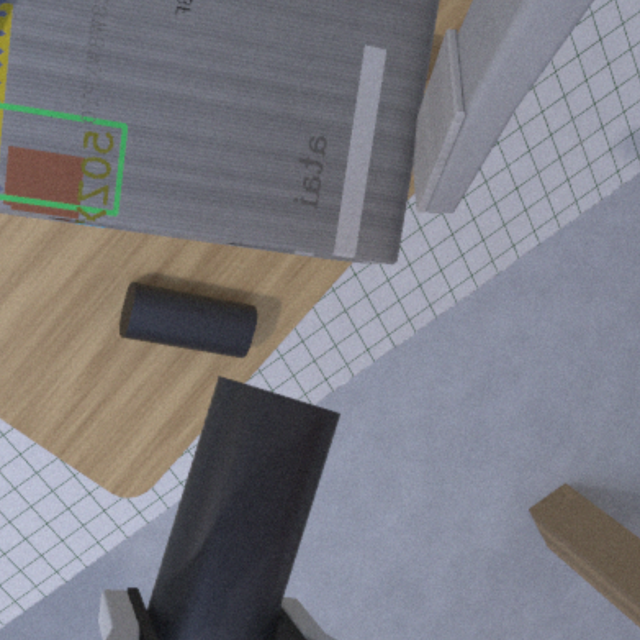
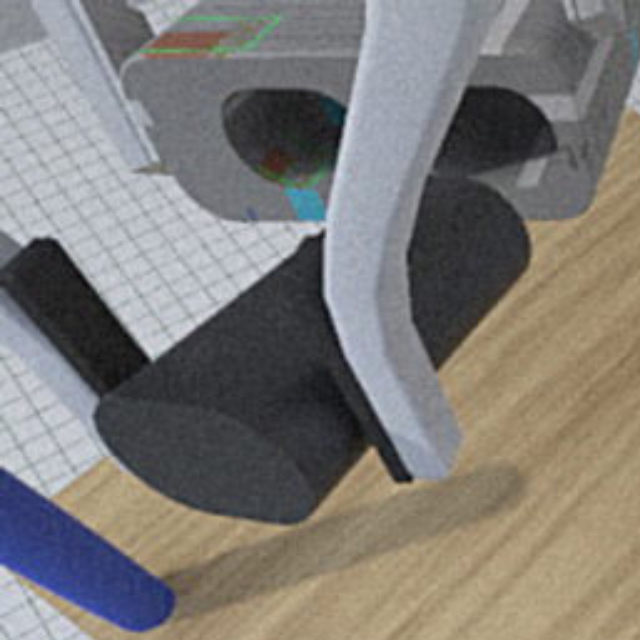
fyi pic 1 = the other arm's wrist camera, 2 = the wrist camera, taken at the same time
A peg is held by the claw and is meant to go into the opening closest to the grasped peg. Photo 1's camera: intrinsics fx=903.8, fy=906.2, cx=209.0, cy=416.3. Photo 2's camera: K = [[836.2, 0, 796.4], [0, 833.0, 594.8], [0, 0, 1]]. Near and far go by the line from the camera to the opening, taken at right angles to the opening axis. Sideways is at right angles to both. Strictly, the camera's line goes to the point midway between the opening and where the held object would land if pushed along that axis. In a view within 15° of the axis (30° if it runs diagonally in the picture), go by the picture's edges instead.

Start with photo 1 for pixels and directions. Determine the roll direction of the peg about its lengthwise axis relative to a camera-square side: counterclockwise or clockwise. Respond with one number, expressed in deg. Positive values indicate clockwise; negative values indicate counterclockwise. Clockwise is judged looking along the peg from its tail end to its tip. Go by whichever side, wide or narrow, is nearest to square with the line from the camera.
19

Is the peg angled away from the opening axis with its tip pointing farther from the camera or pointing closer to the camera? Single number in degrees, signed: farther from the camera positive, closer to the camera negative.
8

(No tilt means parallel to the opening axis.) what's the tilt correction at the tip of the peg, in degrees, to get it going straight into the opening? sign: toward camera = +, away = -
+8°

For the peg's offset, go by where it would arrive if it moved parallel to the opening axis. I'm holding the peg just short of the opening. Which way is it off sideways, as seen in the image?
Right.

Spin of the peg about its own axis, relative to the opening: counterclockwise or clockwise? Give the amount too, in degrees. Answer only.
0°

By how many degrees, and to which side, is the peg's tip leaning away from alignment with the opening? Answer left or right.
9 degrees, right

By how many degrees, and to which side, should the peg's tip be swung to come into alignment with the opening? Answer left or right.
9 degrees, left

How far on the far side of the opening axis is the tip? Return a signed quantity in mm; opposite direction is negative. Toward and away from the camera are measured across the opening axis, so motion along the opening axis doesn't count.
1.8

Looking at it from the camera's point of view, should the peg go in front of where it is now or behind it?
front
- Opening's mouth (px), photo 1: (293, 252)
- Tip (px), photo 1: (279, 394)
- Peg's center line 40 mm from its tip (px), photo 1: (214, 605)
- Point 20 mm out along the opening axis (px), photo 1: (277, 366)
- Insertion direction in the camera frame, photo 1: [0.13, -0.98, -0.16]
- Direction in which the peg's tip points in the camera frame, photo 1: [0.29, -0.96, -0.04]
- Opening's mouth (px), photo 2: (484, 139)
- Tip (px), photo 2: (455, 230)
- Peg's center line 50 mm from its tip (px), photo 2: (229, 442)
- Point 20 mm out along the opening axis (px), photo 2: (450, 202)
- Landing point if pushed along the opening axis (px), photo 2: (497, 147)
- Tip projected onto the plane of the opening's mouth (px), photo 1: (300, 253)
